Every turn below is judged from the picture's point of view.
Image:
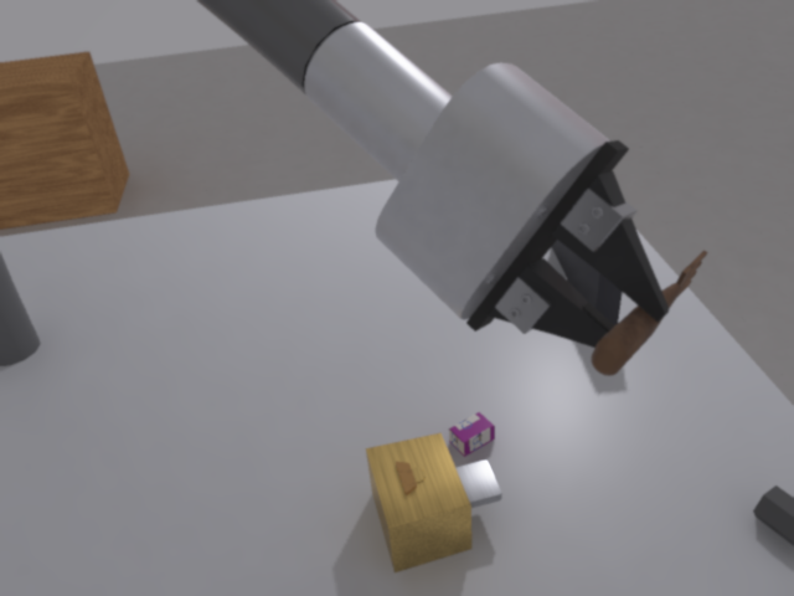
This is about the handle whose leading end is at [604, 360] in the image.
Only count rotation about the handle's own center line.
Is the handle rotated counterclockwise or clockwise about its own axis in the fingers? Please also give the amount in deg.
14° counterclockwise
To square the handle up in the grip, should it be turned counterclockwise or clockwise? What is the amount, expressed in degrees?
14° clockwise
